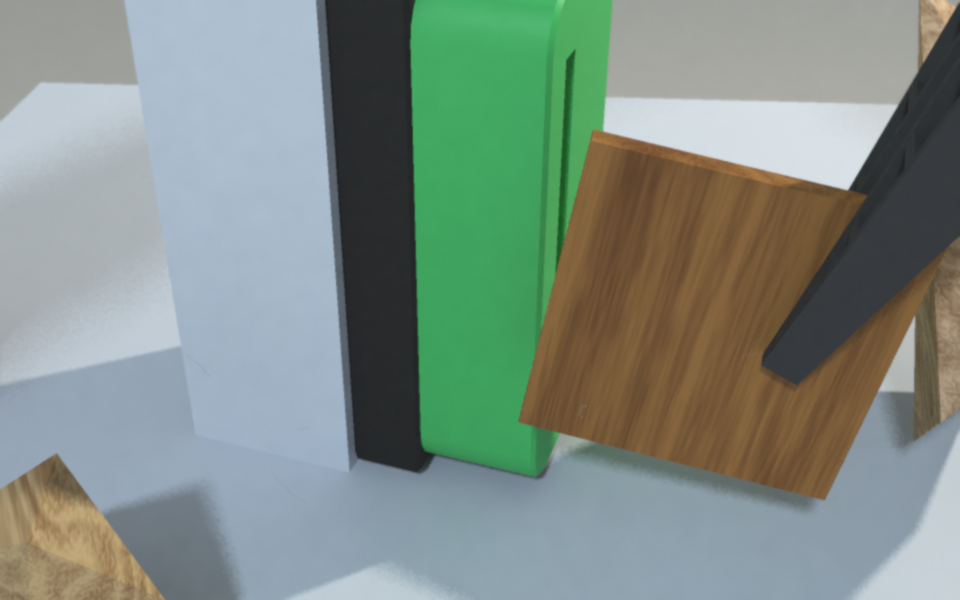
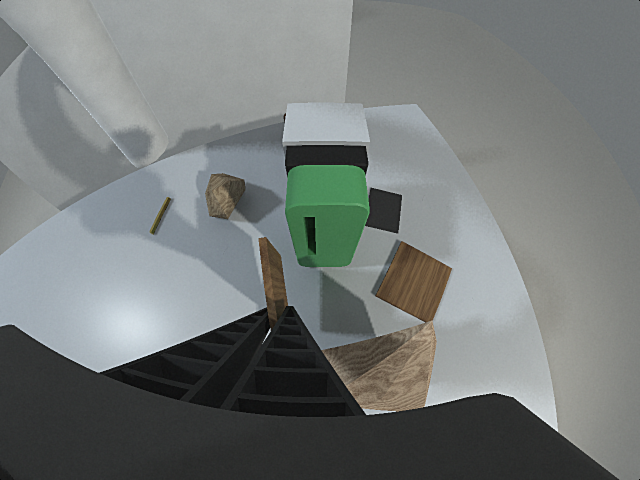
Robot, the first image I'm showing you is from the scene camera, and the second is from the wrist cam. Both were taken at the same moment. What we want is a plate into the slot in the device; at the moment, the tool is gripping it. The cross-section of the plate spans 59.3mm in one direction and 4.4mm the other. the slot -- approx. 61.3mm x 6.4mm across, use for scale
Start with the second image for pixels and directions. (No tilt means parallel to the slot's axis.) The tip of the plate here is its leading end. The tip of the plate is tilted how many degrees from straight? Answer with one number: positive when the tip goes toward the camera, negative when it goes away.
+9°

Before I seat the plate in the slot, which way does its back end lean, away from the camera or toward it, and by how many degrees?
Away from the camera, by 9 degrees.

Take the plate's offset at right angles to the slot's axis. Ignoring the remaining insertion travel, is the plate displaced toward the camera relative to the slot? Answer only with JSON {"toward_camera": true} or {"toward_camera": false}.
{"toward_camera": false}

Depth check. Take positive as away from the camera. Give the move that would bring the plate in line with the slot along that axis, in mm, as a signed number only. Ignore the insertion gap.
-5

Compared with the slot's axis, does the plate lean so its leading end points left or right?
Left

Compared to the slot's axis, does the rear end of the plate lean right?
Yes

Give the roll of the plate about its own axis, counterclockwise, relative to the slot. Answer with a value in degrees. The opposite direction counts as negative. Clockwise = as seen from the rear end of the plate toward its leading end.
0

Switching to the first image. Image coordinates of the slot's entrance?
(562, 207)

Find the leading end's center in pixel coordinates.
(552, 286)

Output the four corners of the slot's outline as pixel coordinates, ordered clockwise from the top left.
(575, 48), (560, 330), (551, 346), (566, 59)

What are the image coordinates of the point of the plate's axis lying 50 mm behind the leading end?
(836, 357)

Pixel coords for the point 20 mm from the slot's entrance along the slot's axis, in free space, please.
(665, 223)

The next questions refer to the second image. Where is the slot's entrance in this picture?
(310, 239)

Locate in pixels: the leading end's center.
(271, 248)

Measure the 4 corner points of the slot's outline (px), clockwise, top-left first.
(303, 217), (314, 216), (316, 255), (307, 255)

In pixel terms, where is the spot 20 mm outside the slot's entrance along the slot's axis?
(310, 268)

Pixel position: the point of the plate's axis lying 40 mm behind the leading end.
(279, 308)

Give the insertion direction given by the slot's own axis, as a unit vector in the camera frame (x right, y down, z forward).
[-0.01, -0.92, 0.39]

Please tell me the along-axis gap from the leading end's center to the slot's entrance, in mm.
5 mm

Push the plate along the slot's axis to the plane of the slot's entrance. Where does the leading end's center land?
(272, 240)

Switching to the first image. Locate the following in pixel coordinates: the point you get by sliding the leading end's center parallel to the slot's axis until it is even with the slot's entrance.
(522, 281)

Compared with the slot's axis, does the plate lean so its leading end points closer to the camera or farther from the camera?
Closer
